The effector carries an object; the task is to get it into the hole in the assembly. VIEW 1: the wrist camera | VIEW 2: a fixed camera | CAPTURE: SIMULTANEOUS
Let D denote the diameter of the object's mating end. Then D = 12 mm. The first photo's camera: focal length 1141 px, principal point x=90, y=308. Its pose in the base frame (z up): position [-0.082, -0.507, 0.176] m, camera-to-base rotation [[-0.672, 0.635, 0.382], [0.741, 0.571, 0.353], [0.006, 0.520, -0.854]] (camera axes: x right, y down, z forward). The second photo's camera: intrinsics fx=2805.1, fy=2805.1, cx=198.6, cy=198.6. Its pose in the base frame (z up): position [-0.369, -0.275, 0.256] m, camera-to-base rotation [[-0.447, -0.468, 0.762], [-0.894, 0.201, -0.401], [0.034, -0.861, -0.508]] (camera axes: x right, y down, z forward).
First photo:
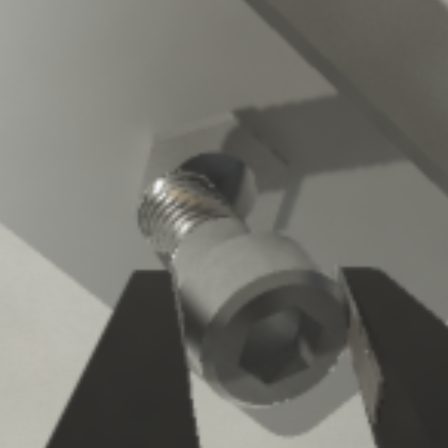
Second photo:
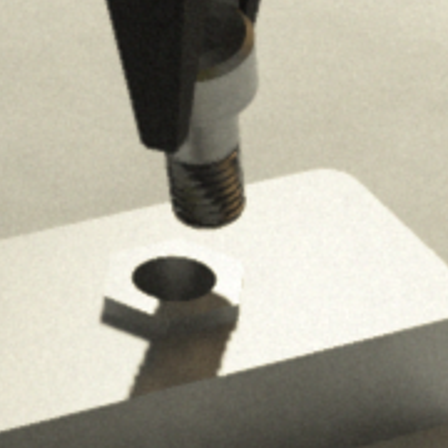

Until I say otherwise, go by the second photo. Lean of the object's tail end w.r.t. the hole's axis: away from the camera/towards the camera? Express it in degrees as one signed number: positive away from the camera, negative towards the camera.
-14.4
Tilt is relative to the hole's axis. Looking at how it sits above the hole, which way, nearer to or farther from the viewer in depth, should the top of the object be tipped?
Away from the viewer
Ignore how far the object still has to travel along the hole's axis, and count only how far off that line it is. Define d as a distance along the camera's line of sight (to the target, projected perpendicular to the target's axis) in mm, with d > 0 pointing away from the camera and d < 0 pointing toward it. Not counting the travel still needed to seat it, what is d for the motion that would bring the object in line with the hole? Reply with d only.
-4.6
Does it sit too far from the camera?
Yes.
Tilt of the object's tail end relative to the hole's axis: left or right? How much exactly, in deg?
5.9° left
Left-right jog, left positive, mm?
4.9 mm
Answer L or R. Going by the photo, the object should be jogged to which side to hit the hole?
L
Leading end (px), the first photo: x=176, y=208
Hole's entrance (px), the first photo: x=211, y=194
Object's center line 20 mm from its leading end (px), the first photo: x=230, y=279
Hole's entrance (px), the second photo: x=174, y=278
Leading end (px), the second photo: x=208, y=205
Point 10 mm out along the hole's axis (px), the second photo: x=176, y=223
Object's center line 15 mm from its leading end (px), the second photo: x=201, y=135
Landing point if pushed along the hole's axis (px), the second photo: x=206, y=263
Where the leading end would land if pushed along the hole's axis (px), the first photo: x=171, y=175
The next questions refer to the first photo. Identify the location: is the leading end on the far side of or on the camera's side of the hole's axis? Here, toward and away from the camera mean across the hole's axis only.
Camera's side
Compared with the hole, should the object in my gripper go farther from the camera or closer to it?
It should go farther from the camera.
